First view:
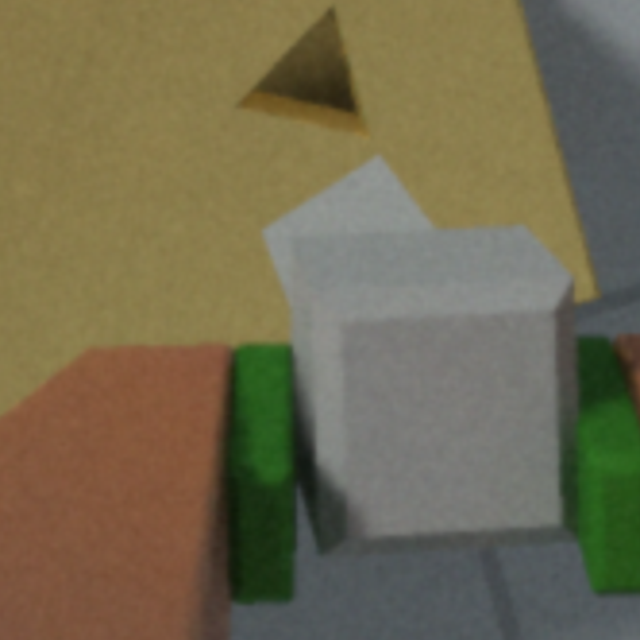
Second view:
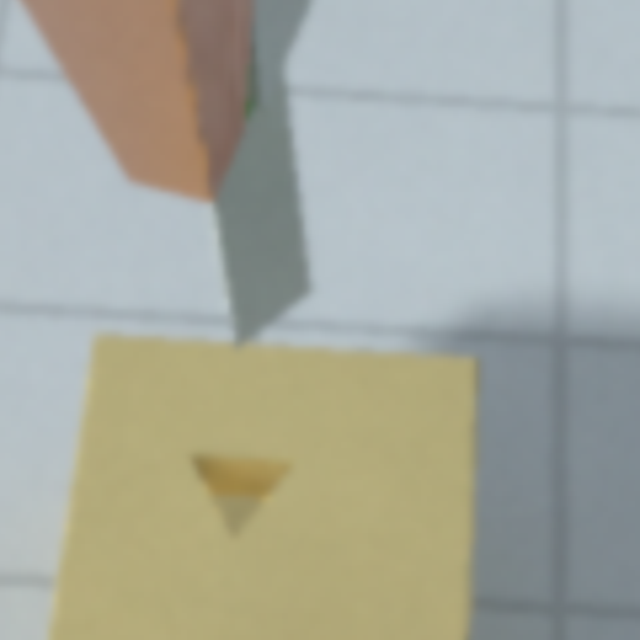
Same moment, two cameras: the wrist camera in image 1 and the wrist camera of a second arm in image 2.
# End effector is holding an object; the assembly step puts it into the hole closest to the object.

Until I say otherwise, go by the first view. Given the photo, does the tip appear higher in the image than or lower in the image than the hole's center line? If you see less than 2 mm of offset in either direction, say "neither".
neither
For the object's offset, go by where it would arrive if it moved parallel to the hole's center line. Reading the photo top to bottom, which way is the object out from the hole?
Toward the bottom
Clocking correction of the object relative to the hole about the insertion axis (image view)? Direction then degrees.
CCW 14 deg
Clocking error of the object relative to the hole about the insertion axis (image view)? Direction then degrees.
CW 14 deg
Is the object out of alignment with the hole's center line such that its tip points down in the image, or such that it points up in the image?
down
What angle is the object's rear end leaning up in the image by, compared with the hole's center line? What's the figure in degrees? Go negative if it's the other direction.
+6
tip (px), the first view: (341, 226)
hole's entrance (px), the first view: (313, 83)
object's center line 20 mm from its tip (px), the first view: (385, 304)
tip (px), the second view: (255, 304)
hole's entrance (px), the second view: (240, 483)
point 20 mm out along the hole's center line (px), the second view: (241, 344)
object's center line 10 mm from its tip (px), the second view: (243, 221)
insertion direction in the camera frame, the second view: [-0.08, 0.66, 0.75]
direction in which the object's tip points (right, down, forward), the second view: [0.02, 0.68, 0.73]
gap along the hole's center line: 27.6 mm
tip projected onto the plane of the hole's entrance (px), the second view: (252, 500)
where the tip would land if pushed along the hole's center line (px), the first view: (294, 106)
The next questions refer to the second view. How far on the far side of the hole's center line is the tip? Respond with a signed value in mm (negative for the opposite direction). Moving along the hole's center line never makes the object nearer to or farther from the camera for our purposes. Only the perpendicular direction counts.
-1.7
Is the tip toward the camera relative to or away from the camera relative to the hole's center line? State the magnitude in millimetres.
1.7 mm toward
